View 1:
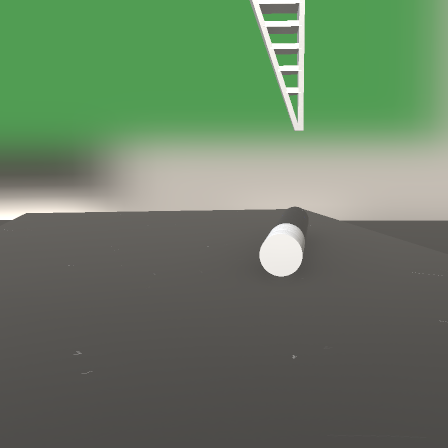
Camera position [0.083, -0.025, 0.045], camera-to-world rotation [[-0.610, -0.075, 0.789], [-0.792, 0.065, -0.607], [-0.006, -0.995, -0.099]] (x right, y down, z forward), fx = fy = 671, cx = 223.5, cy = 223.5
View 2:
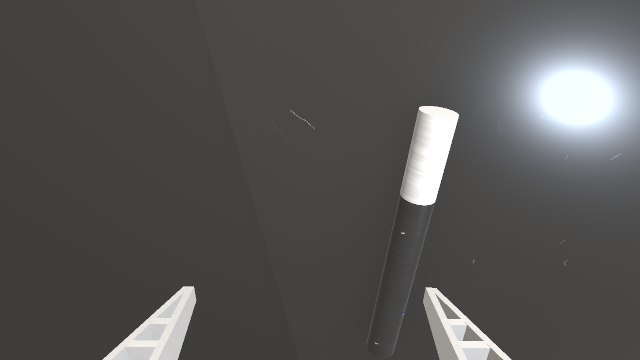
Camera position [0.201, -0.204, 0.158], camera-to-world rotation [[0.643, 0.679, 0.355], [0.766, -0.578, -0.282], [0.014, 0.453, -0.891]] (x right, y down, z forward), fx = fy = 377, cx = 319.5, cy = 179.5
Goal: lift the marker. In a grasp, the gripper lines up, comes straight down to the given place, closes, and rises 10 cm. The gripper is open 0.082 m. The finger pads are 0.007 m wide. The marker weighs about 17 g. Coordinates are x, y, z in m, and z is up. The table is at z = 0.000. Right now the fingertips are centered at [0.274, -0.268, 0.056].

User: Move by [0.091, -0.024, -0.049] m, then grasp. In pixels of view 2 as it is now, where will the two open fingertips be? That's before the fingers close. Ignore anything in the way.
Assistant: [311, 342] and [452, 342]

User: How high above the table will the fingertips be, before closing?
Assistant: 0.007 m

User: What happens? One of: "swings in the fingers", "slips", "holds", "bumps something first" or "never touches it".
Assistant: holds
